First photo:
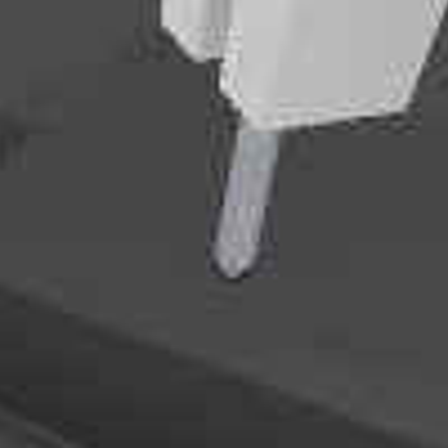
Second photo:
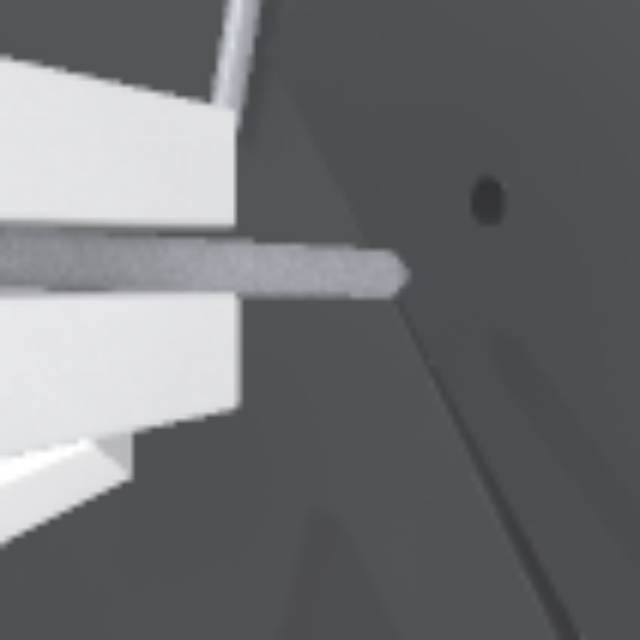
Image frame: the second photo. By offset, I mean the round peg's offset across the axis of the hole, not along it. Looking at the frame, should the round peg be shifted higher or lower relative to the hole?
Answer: Higher

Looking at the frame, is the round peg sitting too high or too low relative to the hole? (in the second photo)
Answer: Too low

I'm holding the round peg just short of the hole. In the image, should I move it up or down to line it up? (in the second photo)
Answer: up

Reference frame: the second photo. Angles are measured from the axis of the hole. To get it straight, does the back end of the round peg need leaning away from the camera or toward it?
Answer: Away from the camera

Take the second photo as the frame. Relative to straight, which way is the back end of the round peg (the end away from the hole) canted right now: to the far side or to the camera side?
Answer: Camera side

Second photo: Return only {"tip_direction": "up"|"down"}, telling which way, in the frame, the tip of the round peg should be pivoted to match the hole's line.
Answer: {"tip_direction": "up"}

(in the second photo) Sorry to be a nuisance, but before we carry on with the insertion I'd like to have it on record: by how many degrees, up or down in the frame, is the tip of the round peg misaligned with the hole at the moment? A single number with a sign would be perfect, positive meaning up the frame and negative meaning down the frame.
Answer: -3°

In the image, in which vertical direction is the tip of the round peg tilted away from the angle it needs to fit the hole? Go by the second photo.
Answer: Down

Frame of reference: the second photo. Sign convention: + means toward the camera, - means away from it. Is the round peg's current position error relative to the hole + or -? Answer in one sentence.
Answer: The error is -.

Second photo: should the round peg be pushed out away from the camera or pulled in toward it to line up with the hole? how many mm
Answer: pulled in toward the camera, 5.2 mm
